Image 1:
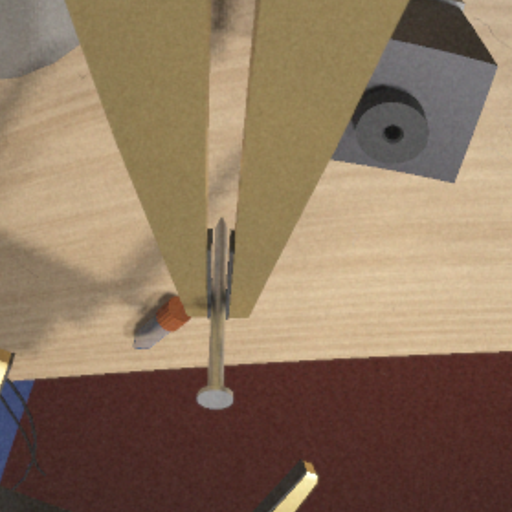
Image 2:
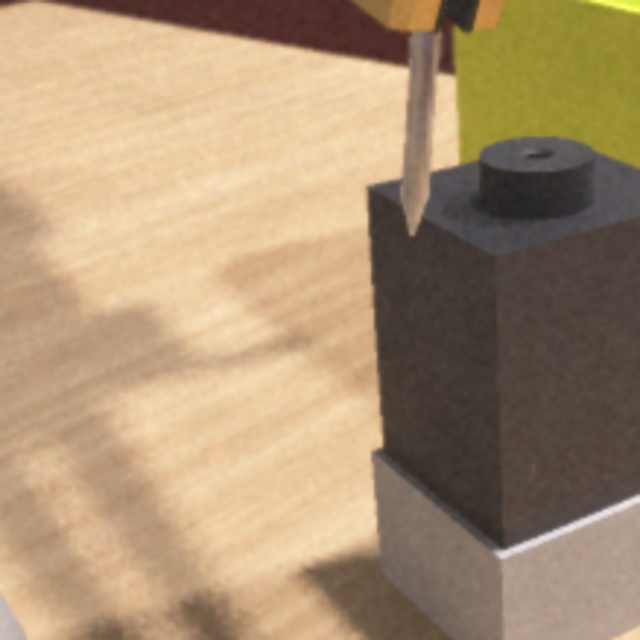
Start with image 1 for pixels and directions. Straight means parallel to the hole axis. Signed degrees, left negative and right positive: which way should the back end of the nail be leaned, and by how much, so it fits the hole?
-7°
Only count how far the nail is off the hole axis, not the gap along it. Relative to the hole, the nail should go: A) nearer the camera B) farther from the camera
A
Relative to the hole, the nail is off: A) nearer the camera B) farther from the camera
B
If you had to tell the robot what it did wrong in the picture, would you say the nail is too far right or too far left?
I'd say it's too far left.
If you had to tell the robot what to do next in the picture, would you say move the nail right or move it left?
I'd say move it right.
